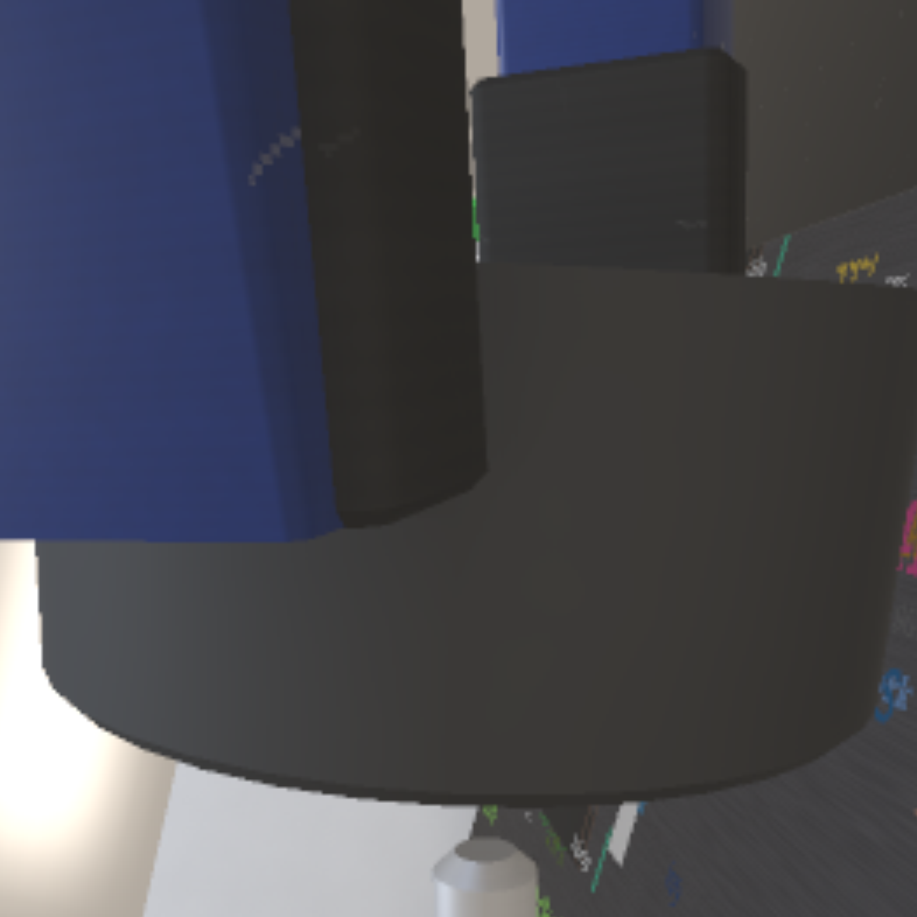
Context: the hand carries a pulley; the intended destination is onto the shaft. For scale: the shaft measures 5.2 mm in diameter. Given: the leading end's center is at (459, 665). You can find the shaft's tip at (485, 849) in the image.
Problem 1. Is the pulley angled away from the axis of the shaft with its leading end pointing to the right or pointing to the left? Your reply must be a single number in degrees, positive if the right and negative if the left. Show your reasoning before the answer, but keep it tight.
Leading end at (459, 665)
10 mm back along its center line: (469, 456)
If it were straight, that would be at (457, 456)
The difference has a component of 12.5 px to the right
At about 21.64 px/mm, that's 12.5 / 21.64 = 0.6 mm
Its rear end leans asin(0.6 / 10) = 3° that way, so its leading end points to the left
So: -3

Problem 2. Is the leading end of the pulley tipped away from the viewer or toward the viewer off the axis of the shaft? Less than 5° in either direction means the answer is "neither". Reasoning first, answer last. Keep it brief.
Leading end at (459, 665)
10 mm back along its center line: (469, 456)
If it were straight, that would be at (457, 456)
The difference has a component of 0.0 px toward the viewer
At about 2.41 px/mm, that's 0.0 / 2.41 = 0.0 mm
Its rear end leans asin(0.0 / 10) = 0° that way
So: neither

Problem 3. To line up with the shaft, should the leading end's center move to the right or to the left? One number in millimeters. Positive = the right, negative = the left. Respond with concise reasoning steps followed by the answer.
Leading end at (459, 665), shaft at (485, 849)
Gap along the axis ≈ 8.8 mm
Pushed straight on, it lands at (462, 833)
Its miss has a component of 22.7 px to the left
Scale that way ≈ 19.98 px/mm
Offset = 22.7 / 19.98 = 1.1 mm
So: 1.1

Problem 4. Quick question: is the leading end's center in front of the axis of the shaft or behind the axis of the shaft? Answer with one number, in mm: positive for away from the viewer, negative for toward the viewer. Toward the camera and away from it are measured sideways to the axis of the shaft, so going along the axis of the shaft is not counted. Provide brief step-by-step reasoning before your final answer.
Leading end at (459, 665), shaft at (485, 849)
Gap along the axis ≈ 8.8 mm
Pushed straight on, it lands at (462, 833)
Its miss has a component of 16.8 px away from the viewer
Scale that way ≈ 7.89 px/mm
Offset = 16.8 / 7.89 = 2.1 mm
So: 2.1

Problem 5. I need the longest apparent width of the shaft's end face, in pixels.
61 px

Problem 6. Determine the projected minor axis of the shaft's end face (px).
25 px

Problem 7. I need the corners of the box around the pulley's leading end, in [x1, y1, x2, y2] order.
[46, 582, 870, 816]

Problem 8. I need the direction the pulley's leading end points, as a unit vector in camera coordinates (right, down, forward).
[-0.04, 0.95, 0.32]

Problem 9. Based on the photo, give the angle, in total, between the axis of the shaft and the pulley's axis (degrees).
3°
